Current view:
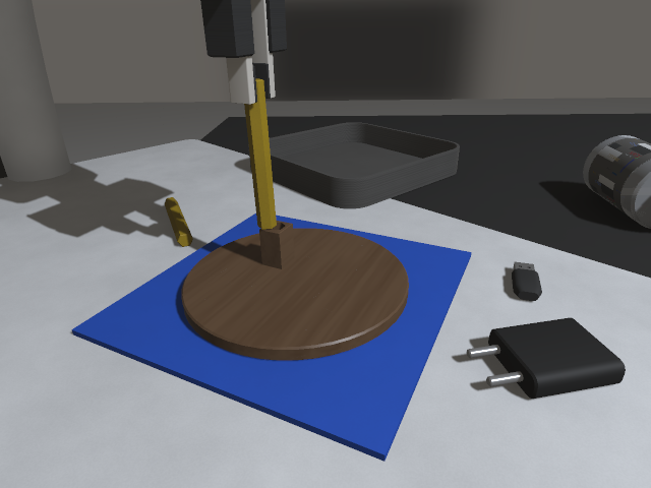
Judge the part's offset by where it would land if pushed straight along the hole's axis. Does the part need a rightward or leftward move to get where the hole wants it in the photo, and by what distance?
Rightward, 5.5 mm
